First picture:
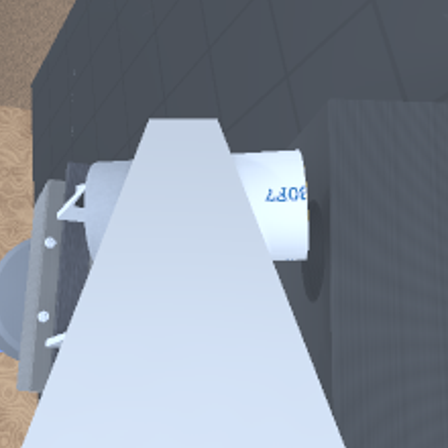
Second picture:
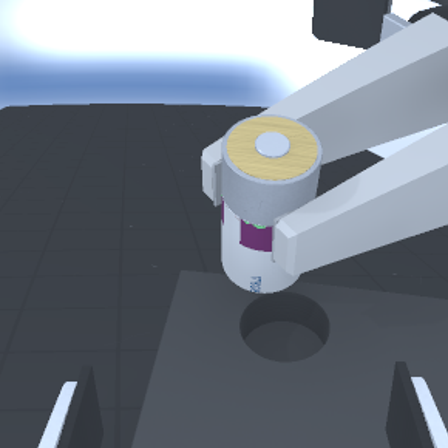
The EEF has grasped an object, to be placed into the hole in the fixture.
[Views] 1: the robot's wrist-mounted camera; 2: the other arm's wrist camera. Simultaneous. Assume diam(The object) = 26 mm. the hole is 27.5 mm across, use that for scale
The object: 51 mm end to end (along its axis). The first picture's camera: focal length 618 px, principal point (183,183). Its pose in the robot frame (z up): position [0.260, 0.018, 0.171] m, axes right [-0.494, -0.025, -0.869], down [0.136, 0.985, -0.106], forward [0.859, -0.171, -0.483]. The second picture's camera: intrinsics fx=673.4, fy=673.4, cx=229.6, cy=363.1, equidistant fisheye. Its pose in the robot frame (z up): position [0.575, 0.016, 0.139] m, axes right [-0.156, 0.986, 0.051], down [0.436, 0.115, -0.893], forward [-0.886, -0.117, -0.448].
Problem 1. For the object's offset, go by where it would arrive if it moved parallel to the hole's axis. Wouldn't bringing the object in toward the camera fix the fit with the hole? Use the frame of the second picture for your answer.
Yes
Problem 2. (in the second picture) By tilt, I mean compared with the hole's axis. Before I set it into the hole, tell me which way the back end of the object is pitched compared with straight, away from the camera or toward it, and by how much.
Toward the camera by 8.8°
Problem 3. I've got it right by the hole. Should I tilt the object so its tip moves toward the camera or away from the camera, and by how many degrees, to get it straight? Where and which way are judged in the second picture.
Tip toward the camera, 8.8°
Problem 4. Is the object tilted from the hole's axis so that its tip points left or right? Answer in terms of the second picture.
Left
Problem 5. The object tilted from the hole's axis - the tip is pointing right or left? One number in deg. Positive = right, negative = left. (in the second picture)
-2.7
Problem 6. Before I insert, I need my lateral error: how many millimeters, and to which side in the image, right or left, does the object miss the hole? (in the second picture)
7 mm, left
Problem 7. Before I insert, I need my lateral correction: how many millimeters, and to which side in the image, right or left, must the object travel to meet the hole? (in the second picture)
7 mm, right
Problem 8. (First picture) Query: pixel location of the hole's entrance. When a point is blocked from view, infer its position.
(312,250)
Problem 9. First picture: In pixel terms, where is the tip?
(303,204)
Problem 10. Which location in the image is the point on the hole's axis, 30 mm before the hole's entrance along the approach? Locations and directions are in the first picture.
(199,247)
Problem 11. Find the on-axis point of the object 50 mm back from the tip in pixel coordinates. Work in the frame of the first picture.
(97,215)
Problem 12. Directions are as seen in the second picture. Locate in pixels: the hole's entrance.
(284,325)
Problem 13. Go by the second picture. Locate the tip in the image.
(262,259)
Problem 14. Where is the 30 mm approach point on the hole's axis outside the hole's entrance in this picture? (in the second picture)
(288,255)
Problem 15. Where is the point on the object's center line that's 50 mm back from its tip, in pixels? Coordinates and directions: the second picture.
(272,146)
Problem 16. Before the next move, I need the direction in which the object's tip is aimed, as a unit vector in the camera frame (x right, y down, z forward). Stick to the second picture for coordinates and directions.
[-0.01, 0.45, 0.89]
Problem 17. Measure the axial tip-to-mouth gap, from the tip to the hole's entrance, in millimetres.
7 mm
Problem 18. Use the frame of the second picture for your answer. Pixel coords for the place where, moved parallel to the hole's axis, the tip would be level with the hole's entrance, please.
(262,273)
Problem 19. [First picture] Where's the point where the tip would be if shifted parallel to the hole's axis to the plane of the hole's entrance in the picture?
(331,205)
